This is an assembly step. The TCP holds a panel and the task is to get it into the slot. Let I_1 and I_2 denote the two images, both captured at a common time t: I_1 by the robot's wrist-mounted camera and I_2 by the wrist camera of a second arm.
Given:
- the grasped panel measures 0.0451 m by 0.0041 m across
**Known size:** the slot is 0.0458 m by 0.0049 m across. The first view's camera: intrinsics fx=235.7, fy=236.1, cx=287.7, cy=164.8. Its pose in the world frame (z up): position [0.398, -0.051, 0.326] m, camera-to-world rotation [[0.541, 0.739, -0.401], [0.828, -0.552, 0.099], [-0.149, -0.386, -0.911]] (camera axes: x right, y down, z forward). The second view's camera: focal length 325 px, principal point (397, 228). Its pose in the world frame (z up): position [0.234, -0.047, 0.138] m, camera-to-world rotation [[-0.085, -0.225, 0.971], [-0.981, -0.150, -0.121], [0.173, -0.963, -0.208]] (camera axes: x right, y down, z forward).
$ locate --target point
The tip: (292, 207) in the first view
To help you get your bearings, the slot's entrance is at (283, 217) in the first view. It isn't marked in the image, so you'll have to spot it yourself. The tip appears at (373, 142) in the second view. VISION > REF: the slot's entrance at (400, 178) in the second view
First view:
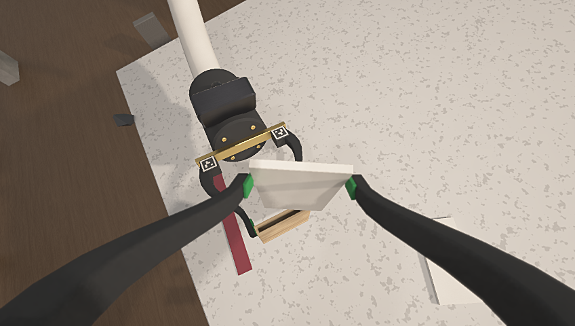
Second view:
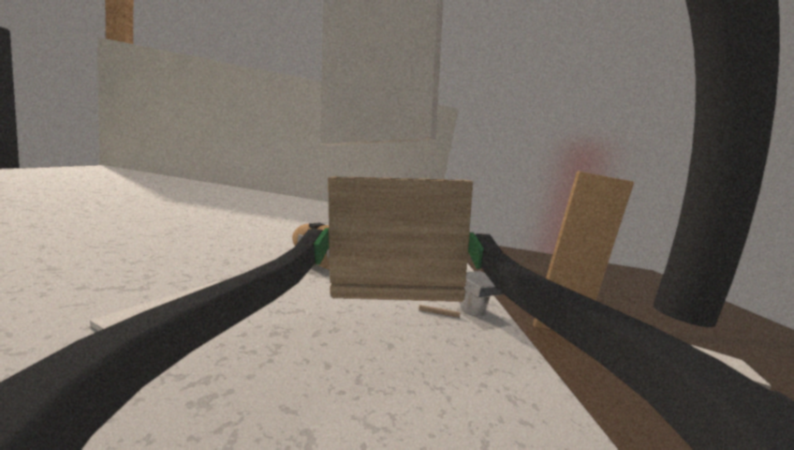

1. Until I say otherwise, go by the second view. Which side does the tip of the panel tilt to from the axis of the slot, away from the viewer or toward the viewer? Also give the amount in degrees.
toward, 5.9 degrees
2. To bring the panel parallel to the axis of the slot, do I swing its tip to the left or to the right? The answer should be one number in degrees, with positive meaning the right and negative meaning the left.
1.2
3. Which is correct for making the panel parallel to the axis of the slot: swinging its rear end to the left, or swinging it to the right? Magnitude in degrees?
left, 1.2 degrees
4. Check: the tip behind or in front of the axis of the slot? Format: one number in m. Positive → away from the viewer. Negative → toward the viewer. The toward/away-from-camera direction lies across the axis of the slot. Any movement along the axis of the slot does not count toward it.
-0.0003
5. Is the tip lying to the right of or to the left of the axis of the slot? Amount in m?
left, 0.0097 m
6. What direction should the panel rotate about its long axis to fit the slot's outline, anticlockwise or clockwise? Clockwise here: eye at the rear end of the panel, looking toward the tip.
anticlockwise
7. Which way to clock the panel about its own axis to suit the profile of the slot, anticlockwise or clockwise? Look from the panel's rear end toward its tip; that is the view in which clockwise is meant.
anticlockwise
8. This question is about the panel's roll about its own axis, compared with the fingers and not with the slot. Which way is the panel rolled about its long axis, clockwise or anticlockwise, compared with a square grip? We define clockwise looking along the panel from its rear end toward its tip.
clockwise
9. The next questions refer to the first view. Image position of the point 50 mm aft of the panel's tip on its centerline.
(296, 191)
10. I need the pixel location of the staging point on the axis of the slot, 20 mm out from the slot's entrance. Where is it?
(282, 210)
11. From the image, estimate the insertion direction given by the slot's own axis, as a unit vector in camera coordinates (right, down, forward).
[0.01, 0.45, 0.89]
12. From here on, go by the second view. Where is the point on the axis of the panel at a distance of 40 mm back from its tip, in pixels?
(377, 18)
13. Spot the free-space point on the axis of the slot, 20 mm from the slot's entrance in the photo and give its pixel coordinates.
(402, 119)
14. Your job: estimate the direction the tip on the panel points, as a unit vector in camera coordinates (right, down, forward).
[-0.04, 0.99, 0.10]
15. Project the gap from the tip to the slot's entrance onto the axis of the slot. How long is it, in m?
0.0121 m
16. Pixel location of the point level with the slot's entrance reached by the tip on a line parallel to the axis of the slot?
(372, 178)
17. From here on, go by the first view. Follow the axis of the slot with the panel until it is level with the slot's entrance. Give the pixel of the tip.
(292, 211)
